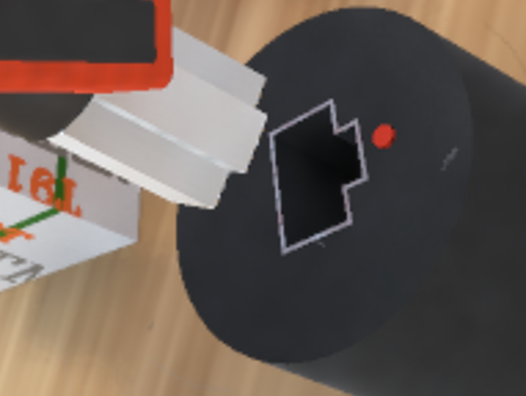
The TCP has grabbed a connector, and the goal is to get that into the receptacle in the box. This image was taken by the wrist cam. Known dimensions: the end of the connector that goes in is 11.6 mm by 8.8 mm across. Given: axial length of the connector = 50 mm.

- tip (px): (220, 142)
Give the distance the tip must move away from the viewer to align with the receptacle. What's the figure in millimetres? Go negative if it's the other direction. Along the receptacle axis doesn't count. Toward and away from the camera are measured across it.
2.6
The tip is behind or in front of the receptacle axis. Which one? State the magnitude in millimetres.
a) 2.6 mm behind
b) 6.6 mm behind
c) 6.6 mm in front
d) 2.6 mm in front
d
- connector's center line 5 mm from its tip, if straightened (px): (175, 121)
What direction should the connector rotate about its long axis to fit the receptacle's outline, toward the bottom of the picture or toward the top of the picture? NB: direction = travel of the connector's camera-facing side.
up
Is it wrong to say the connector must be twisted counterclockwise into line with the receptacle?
No
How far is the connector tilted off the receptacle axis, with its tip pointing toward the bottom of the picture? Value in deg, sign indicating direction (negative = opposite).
2
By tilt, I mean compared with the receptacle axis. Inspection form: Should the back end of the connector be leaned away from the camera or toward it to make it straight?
The back end should be leaned 8° toward the camera.
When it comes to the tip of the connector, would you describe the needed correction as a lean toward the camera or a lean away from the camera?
Away
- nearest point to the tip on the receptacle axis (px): (205, 127)
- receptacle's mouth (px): (308, 175)
